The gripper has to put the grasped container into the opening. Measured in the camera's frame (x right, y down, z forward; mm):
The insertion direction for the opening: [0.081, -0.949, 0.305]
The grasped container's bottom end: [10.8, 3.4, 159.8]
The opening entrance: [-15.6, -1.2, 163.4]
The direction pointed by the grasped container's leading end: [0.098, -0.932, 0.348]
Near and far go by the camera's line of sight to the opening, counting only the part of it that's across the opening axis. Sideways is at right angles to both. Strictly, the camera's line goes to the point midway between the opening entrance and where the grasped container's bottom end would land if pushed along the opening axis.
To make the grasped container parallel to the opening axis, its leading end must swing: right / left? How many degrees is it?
left, 1 deg
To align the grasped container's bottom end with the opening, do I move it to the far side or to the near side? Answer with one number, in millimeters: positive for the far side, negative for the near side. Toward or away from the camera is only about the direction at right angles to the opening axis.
3.1
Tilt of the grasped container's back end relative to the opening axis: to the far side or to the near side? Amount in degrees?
near side, 3 deg
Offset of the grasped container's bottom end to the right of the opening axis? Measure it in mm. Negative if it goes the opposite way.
26.7
